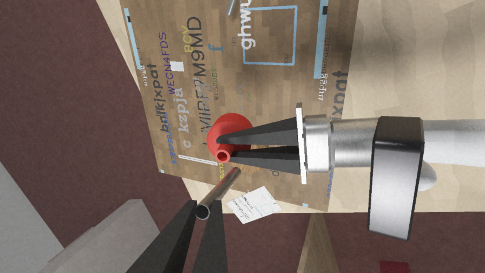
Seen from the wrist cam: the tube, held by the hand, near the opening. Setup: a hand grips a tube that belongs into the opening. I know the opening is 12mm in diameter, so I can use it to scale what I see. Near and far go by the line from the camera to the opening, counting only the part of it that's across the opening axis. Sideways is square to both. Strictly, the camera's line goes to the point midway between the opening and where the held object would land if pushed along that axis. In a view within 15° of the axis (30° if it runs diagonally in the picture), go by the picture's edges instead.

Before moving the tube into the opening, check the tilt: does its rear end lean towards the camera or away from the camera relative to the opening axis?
towards

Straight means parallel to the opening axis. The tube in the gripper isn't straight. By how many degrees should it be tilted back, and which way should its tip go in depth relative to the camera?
15°, tip toward the camera

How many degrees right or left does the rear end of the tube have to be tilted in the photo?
9° right.

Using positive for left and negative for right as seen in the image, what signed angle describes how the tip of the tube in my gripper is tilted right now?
-9°

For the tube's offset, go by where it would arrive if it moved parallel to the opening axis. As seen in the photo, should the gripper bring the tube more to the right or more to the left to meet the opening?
It should bring it more to the left.

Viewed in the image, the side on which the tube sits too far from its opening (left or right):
Right

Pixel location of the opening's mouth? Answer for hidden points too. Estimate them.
[222, 156]

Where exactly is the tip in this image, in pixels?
[236, 172]

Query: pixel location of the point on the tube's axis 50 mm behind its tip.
[221, 188]

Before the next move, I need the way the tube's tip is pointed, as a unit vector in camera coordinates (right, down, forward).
[0.19, -0.15, 0.97]

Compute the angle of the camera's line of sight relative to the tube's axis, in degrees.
22°

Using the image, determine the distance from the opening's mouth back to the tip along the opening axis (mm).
22.6 mm

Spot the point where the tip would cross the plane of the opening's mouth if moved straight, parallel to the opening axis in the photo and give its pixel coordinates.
[239, 160]

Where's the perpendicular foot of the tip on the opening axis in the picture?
[217, 167]
